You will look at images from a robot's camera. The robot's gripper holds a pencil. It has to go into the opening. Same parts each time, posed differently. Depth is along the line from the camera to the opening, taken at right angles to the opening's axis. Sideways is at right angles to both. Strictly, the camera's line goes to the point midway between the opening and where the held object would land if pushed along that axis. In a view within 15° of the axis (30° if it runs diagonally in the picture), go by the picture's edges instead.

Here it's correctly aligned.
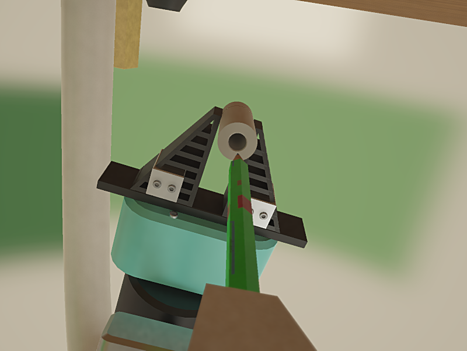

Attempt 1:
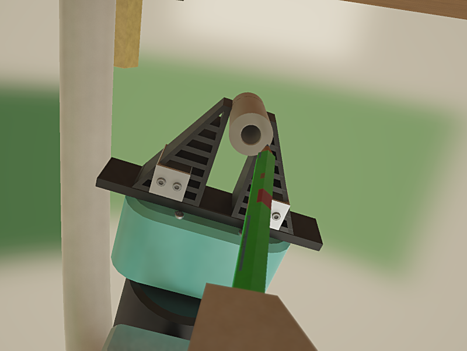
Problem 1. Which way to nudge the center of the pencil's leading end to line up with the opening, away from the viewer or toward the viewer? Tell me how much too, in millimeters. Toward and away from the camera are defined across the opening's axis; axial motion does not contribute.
4.7 mm toward

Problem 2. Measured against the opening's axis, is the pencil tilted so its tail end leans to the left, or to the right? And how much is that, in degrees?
8 deg left
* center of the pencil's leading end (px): (267, 145)
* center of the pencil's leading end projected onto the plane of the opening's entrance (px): (266, 142)

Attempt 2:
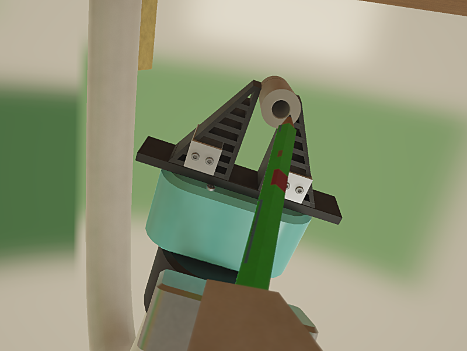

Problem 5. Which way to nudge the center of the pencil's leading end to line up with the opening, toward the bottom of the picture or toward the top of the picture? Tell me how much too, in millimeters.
3.3 mm down

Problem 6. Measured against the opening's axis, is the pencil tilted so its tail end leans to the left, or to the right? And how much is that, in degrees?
10 deg left
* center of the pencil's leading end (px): (289, 115)
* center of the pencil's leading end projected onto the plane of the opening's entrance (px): (283, 101)

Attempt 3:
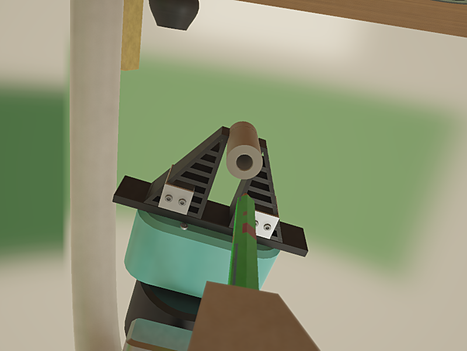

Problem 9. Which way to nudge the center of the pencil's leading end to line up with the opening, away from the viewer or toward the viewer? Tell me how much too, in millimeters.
2.7 mm toward

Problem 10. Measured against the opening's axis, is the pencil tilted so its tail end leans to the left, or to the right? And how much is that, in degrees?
1 deg left
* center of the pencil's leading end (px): (245, 193)
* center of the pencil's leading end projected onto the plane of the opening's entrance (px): (243, 167)

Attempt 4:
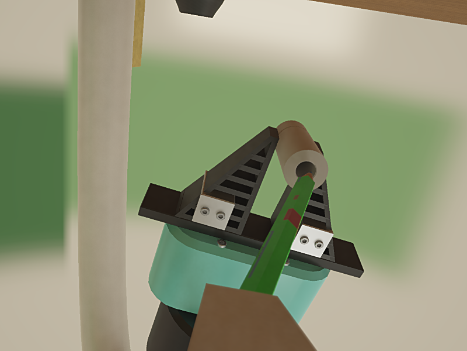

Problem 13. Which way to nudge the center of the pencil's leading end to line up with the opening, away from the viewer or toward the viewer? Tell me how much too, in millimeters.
1.3 mm toward

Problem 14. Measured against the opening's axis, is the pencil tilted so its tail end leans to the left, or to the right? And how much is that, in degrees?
14 deg left
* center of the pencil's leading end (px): (310, 172)
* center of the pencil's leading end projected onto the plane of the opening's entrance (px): (310, 172)

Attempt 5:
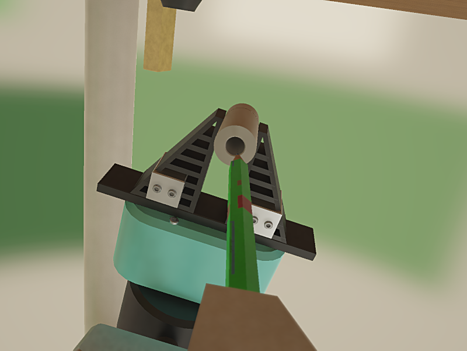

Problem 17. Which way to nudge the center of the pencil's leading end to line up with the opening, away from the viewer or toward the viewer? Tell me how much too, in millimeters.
1.3 mm toward

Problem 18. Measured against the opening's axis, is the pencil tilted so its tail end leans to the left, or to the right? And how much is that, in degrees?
5 deg right
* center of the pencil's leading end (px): (237, 154)
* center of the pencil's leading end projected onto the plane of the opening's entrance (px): (238, 150)

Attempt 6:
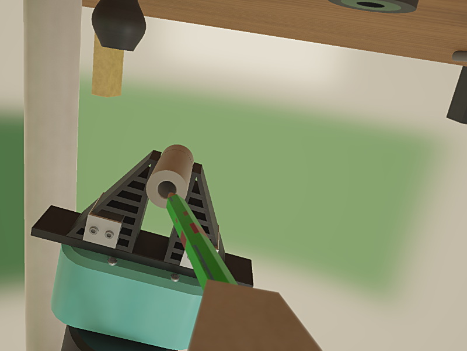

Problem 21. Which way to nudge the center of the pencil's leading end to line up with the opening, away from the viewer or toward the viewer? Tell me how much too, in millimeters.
3.1 mm away

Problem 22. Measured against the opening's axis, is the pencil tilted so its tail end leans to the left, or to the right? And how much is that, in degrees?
12 deg right
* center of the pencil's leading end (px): (169, 192)
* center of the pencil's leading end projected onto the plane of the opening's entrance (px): (172, 184)

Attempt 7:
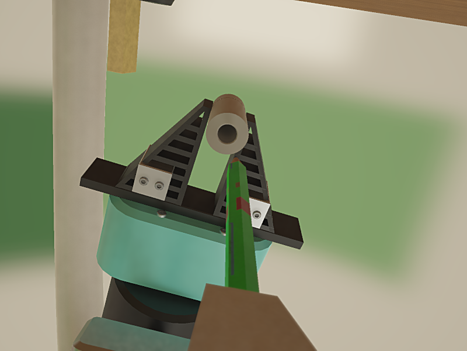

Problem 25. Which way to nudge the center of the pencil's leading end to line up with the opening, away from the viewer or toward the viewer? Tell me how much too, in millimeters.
7.6 mm toward

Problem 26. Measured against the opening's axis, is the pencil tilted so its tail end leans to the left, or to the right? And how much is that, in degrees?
0 deg
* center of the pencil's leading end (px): (235, 156)
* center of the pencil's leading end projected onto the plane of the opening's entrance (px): (235, 151)
